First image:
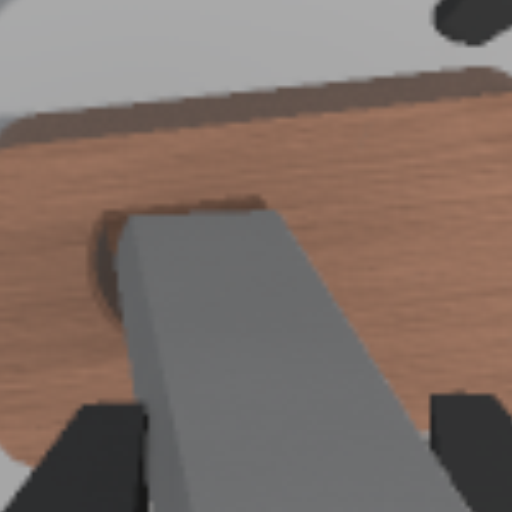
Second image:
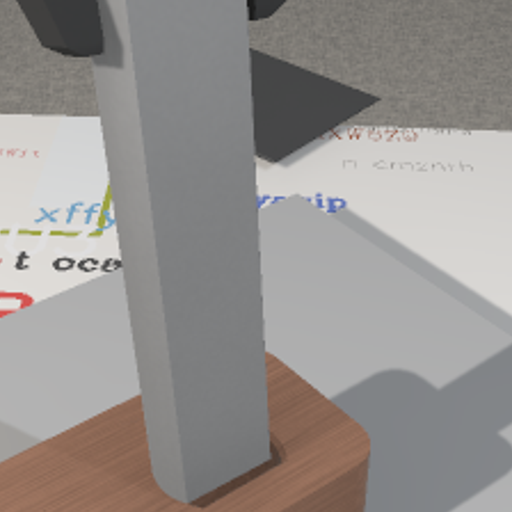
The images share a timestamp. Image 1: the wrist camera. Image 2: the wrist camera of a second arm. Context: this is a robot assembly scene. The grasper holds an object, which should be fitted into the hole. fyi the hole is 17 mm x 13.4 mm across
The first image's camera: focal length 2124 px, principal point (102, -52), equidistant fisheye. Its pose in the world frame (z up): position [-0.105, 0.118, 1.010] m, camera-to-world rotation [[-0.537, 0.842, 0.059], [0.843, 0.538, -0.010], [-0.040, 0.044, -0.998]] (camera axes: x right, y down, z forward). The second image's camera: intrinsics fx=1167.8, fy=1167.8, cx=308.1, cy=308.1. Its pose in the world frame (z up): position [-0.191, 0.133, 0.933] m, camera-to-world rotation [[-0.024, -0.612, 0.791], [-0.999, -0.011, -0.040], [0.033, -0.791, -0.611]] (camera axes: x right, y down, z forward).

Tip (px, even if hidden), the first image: (204, 262)
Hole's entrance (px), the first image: (185, 262)
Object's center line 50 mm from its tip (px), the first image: (253, 392)
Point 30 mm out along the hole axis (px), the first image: (185, 334)
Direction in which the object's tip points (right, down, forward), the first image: [-0.02, -0.04, 1.00]
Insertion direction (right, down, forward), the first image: [0.04, -0.04, 1.00]
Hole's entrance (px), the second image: (221, 461)
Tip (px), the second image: (211, 463)
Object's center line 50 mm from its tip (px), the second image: (181, 160)
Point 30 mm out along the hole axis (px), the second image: (218, 291)
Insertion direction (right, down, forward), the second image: [-0.03, 0.79, 0.61]
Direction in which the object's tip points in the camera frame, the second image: [0.01, 0.77, 0.64]
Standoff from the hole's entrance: 1 mm
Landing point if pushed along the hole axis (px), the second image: (211, 466)
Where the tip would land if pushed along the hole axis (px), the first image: (204, 260)
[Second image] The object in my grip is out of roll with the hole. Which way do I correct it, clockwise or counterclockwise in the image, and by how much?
Counterclockwise, by 4°.
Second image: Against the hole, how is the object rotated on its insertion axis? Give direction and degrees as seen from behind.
Clockwise 4°
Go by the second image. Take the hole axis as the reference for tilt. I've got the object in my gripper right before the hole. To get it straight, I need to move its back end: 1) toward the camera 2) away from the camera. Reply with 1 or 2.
2
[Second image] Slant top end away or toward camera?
away
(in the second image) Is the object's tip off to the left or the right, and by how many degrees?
The right, 3°
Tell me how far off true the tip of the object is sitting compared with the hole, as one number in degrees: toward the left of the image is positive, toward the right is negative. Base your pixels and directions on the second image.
-3°
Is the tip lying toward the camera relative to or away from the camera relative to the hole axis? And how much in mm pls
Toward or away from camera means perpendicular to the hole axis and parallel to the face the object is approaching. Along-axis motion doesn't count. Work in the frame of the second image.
Toward, 1 mm
